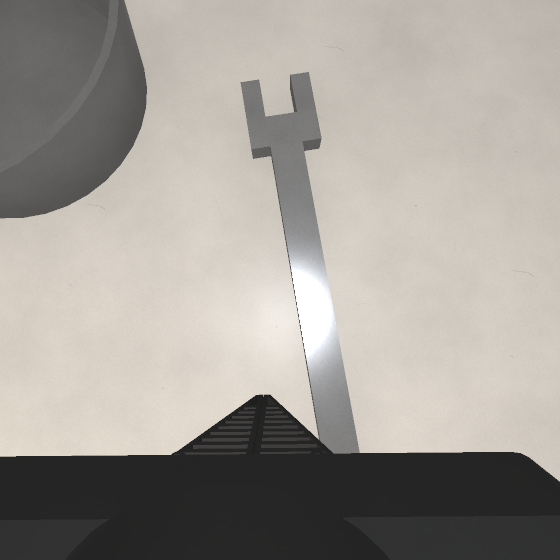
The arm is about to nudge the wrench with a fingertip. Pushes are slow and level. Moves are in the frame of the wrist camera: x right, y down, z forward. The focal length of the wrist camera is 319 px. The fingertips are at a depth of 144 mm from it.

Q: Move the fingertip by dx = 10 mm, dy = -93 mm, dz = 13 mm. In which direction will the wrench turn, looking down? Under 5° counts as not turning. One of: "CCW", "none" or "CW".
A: none

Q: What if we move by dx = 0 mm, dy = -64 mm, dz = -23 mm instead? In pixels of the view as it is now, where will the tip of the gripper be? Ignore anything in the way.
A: (260, 254)
